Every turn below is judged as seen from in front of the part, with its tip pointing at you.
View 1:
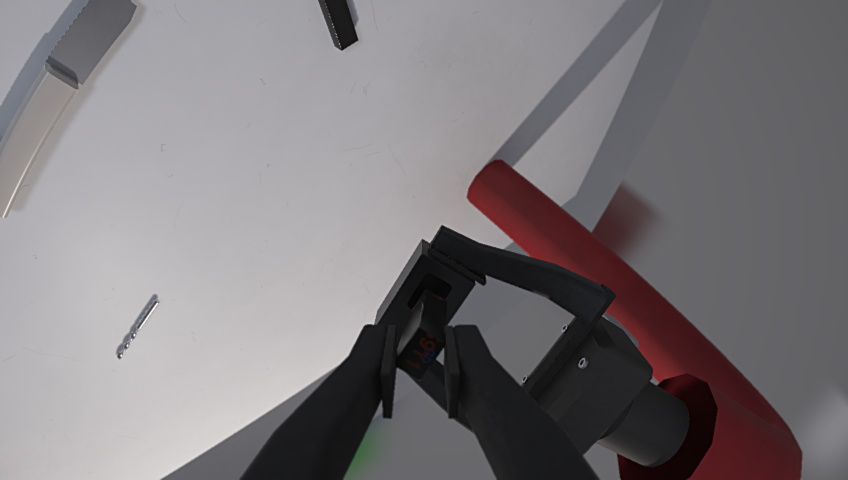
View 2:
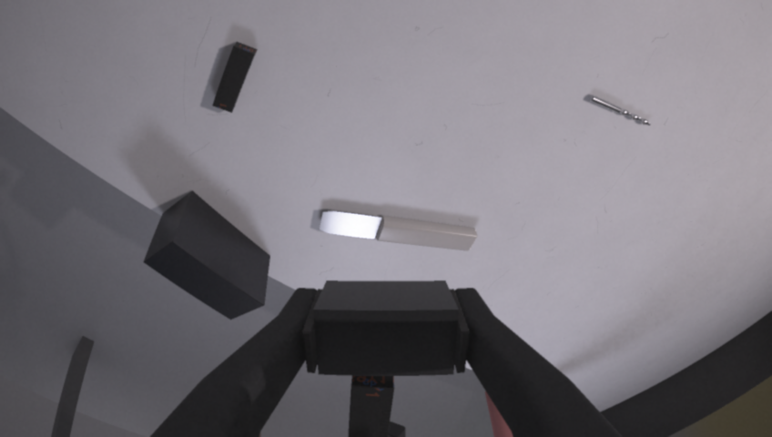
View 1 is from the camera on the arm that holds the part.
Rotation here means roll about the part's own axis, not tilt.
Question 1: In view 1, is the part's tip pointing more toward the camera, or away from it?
away
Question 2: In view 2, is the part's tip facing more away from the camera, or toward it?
toward
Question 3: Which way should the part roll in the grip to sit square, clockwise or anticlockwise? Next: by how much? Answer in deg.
clockwise, 32°
